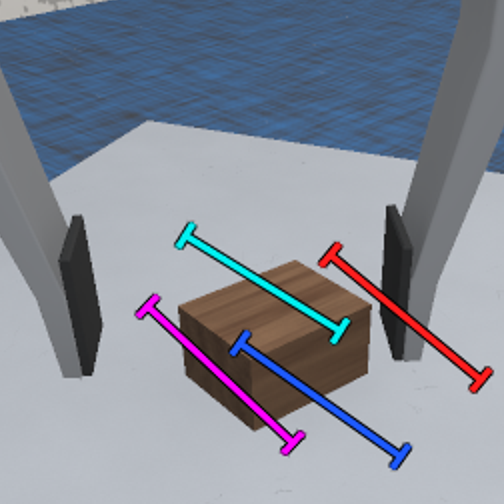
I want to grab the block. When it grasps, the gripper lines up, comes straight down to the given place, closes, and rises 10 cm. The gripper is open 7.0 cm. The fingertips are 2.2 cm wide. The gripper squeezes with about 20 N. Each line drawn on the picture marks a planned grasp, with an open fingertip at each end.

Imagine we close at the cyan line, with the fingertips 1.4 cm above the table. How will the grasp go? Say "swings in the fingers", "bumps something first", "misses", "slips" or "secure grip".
bumps something first
